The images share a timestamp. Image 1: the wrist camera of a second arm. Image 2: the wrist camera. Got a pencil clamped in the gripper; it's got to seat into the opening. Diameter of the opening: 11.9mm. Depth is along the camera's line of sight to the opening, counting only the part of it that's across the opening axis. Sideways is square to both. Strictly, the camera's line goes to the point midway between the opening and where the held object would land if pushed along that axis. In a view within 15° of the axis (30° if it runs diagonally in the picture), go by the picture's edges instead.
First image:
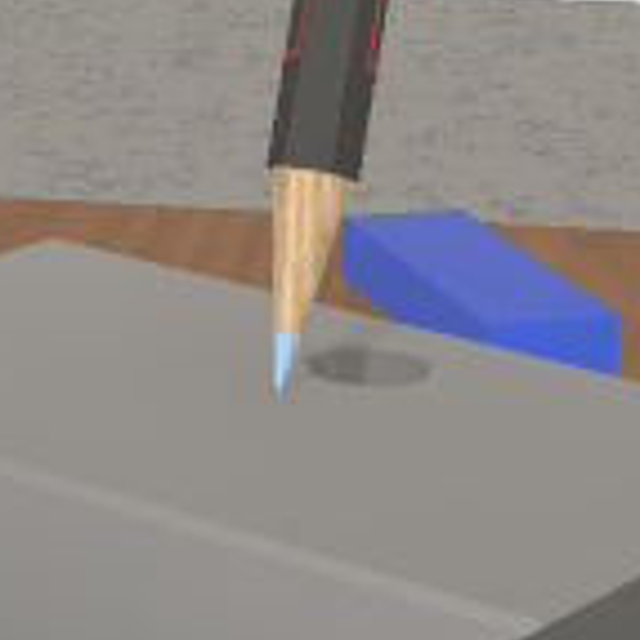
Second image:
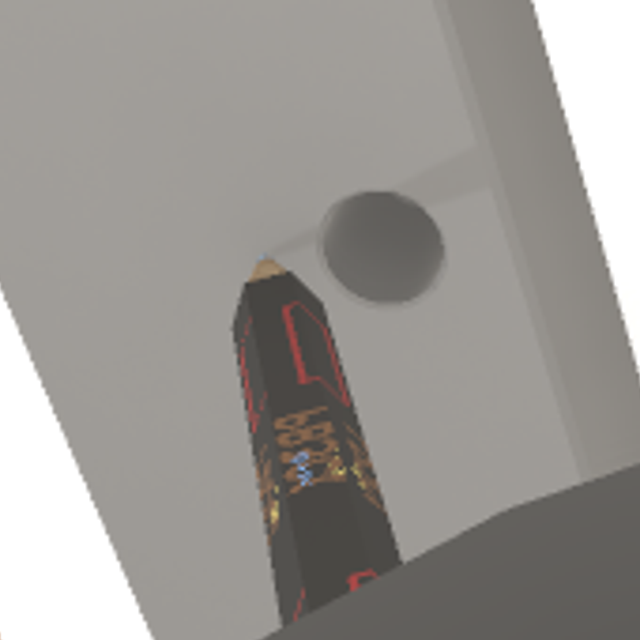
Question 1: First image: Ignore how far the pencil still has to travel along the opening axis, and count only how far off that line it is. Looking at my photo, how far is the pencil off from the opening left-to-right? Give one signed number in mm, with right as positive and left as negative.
-8.1 mm
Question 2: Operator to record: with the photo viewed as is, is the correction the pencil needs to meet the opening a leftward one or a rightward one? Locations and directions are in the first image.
Rightward
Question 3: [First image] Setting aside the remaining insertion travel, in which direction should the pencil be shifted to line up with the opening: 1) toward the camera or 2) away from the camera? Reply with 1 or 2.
2
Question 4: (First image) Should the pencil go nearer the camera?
No
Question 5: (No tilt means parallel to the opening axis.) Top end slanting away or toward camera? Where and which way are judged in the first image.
away
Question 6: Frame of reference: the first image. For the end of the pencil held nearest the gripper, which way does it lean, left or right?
right
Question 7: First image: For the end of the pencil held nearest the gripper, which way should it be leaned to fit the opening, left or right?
left
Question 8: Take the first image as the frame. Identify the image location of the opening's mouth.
[369, 363]
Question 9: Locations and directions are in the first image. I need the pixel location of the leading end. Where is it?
[278, 387]
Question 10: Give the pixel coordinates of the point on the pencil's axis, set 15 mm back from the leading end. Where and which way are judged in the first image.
[305, 221]
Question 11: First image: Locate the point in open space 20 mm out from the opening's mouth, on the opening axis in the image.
[377, 152]
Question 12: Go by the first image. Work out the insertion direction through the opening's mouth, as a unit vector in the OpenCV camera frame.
[-0.06, 0.92, 0.39]
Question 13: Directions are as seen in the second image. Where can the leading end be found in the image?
[263, 257]
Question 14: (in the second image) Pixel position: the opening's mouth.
[381, 250]
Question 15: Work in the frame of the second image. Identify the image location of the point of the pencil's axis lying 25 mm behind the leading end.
[281, 334]
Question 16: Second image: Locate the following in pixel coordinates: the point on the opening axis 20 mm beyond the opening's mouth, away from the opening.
[335, 349]
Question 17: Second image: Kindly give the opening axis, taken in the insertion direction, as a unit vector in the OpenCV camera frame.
[0.22, -0.54, 0.81]
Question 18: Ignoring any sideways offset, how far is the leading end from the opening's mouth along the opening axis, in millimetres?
0.3 mm
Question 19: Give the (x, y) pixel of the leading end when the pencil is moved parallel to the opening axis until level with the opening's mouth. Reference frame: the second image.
[264, 256]
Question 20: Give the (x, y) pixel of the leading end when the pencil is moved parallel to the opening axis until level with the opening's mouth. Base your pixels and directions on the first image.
[278, 390]
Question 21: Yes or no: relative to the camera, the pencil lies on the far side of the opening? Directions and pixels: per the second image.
Yes
